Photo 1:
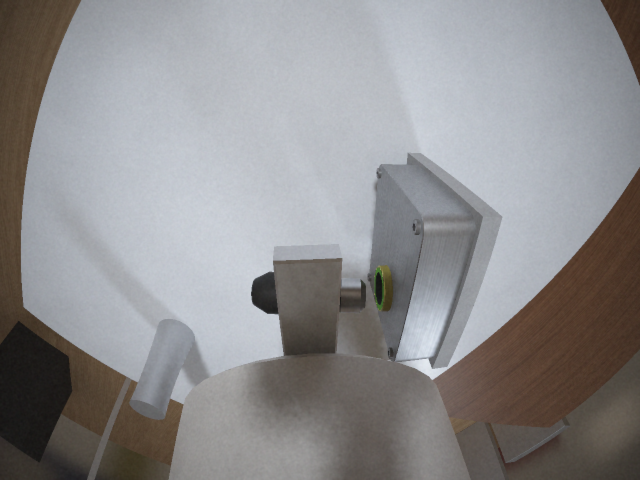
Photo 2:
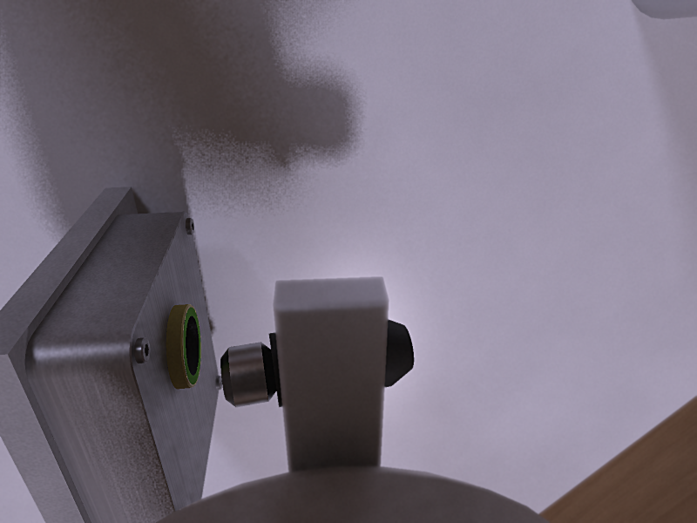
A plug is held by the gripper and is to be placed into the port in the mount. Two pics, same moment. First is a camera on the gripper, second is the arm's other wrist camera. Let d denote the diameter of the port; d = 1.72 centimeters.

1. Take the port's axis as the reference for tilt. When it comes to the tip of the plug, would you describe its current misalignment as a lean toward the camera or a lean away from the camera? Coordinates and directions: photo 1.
Toward
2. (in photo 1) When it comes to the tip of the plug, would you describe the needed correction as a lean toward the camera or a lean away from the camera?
Away
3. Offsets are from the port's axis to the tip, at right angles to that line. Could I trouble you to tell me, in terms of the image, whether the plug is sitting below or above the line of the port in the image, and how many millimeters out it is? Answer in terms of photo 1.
Below, 3 mm
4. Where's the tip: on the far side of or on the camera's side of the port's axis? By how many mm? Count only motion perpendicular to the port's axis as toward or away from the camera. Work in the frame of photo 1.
11 mm to the camera's side
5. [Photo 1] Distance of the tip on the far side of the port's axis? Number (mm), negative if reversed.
-11
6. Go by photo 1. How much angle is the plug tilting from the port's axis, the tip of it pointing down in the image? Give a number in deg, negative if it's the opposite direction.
3.4
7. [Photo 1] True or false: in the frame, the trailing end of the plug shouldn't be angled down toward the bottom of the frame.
False
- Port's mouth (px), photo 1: [378, 288]
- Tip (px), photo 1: [364, 295]
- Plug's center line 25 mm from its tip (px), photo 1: [312, 294]
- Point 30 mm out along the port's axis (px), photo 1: [321, 290]
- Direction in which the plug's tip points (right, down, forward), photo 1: [1.00, 0.02, -0.08]
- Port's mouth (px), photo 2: [192, 345]
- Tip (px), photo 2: [223, 378]
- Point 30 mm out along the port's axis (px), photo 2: [295, 337]
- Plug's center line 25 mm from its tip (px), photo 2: [311, 363]
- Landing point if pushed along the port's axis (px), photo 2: [189, 381]
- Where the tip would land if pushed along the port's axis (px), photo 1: [384, 294]
